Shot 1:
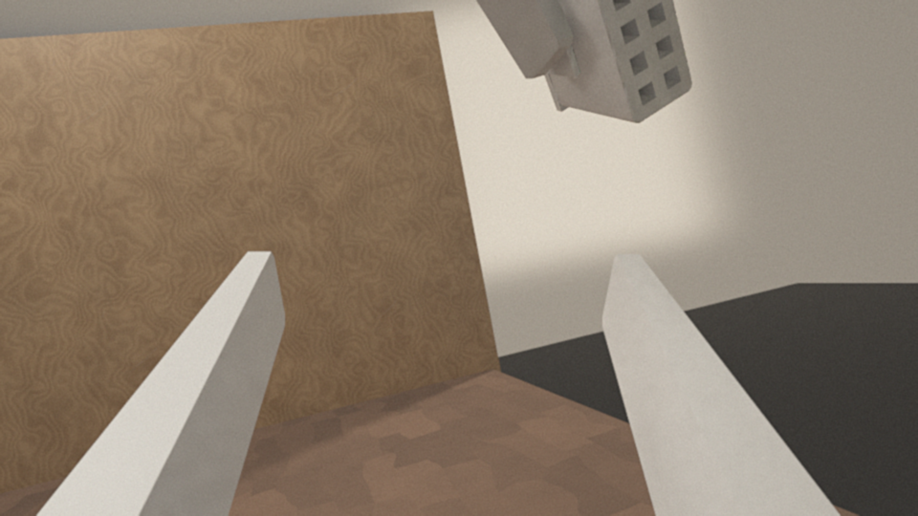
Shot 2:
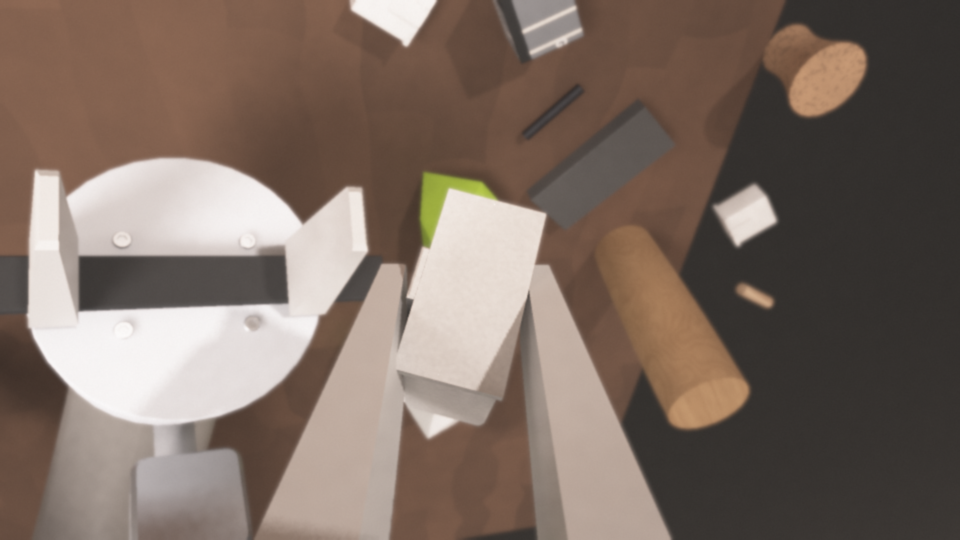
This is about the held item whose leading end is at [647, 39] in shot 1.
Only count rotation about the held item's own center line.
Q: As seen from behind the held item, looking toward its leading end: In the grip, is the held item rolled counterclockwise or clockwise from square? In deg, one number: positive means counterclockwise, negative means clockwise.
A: -14
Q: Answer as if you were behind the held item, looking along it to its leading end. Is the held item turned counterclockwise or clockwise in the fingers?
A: clockwise
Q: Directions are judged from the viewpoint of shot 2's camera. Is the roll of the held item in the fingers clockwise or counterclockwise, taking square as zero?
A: clockwise
